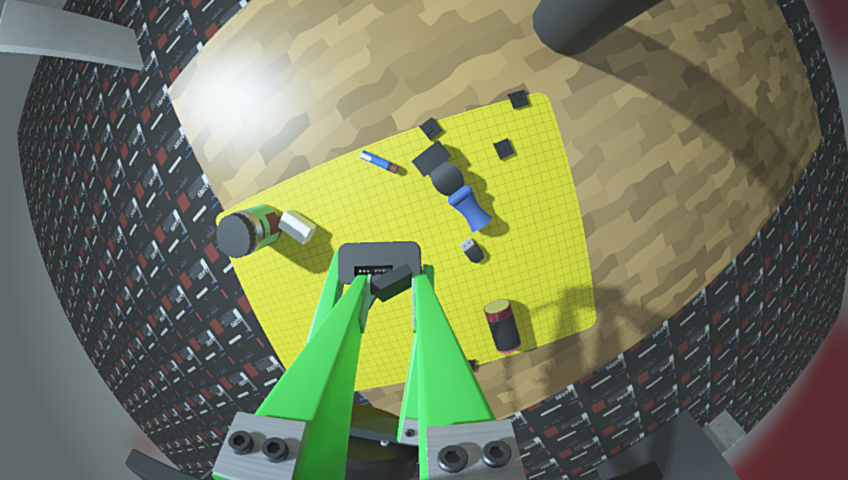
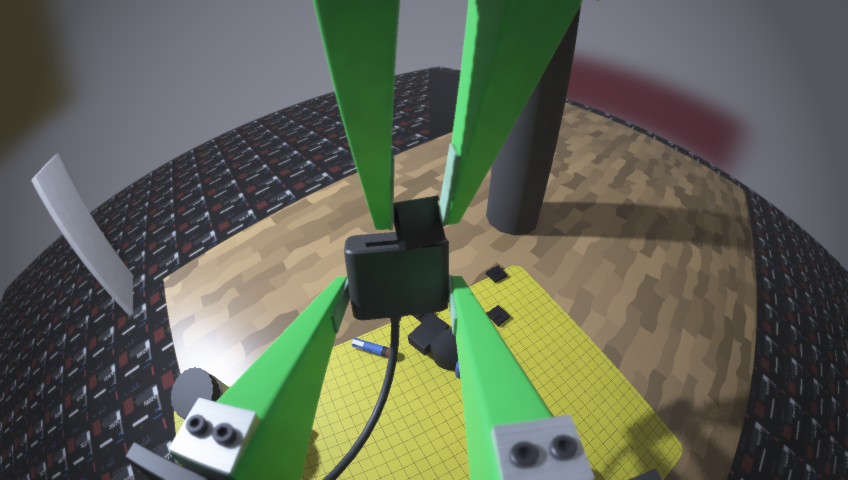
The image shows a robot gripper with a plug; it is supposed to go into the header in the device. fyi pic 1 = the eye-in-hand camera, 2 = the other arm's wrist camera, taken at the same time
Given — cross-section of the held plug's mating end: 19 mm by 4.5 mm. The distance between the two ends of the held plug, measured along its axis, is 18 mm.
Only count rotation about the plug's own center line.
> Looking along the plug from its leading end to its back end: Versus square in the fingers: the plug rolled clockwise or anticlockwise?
clockwise

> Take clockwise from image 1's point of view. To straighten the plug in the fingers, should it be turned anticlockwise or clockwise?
clockwise

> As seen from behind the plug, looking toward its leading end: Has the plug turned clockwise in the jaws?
no

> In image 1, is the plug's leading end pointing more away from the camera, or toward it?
away
